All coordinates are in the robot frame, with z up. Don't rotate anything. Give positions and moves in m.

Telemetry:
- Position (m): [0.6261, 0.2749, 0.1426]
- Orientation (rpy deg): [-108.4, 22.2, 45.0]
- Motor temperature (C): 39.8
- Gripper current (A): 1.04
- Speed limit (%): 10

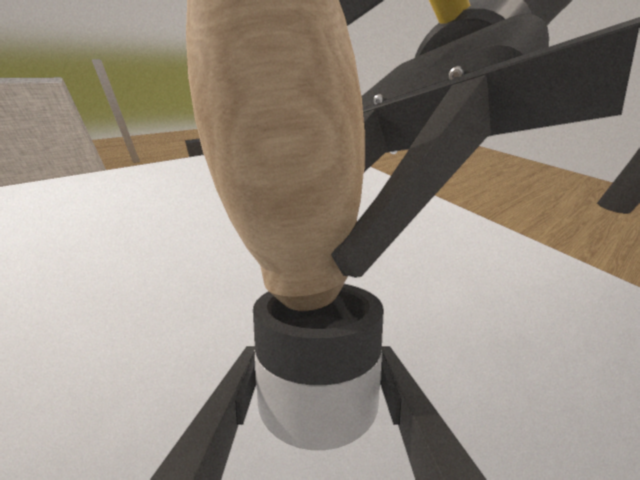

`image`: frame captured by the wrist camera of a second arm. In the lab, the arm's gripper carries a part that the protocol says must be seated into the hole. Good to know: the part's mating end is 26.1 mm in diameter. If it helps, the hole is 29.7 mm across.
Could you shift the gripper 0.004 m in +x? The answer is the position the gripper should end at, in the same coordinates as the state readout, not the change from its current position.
[0.6301, 0.2749, 0.1426]
